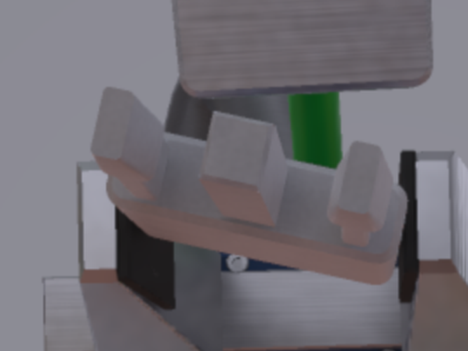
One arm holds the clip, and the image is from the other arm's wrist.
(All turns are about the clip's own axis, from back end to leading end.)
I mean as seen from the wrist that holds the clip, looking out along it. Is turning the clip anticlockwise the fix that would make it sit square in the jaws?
no
